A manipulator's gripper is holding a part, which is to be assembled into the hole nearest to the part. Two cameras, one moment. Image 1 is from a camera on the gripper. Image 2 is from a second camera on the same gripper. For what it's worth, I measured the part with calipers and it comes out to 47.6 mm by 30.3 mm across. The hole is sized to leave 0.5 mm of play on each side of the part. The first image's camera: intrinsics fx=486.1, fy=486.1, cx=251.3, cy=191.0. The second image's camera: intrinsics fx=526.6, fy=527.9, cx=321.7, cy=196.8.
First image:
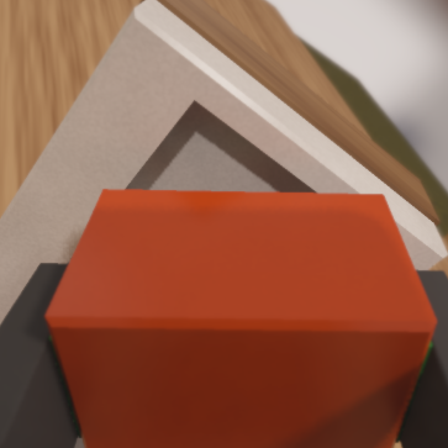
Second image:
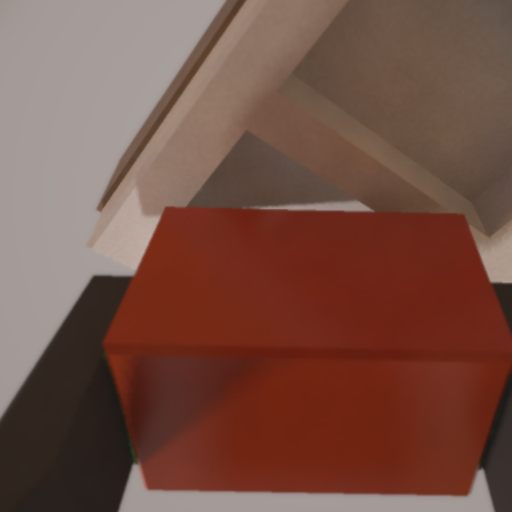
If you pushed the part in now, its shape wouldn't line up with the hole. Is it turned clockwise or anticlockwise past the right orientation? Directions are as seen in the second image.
It's turned anticlockwise past it.

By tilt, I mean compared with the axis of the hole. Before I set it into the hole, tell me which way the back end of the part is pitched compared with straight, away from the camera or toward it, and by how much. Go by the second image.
Toward the camera by 3°

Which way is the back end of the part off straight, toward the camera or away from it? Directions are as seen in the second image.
Toward the camera, by 3°.

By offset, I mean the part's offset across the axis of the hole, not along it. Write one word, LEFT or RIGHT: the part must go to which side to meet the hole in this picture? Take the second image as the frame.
LEFT

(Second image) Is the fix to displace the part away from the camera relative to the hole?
Yes

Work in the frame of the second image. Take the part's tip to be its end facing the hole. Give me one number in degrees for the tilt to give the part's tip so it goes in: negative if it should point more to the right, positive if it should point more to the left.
+4°

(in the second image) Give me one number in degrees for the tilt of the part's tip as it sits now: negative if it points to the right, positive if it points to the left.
-4°
